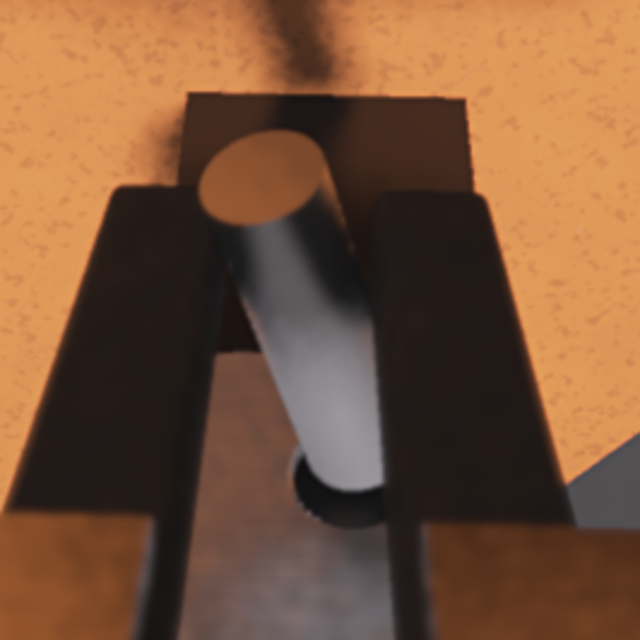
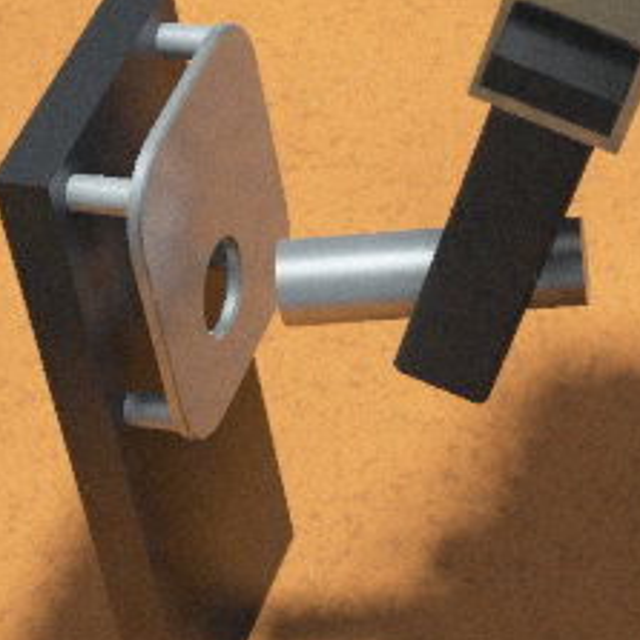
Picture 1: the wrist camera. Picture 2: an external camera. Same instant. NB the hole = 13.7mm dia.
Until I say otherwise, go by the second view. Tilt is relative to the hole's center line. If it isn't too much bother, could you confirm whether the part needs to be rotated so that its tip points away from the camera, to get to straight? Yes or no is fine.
Yes
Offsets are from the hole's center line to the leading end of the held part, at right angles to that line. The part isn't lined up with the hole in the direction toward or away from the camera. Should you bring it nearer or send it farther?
Farther
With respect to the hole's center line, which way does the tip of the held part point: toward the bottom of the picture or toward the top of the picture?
Down
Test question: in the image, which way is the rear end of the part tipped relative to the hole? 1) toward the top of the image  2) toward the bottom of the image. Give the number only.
1
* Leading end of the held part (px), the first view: [360, 441]
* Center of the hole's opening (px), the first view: [351, 473]
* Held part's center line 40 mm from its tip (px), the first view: [267, 191]
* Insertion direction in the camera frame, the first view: [-0.01, 0.80, 0.60]
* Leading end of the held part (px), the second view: [283, 283]
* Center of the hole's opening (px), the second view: [223, 287]
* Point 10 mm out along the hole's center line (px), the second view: [289, 294]
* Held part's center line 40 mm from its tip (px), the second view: [570, 262]
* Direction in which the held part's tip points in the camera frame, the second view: [-0.99, 0.08, 0.12]
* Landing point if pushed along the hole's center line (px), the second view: [218, 276]
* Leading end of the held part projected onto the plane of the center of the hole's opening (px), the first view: [357, 493]
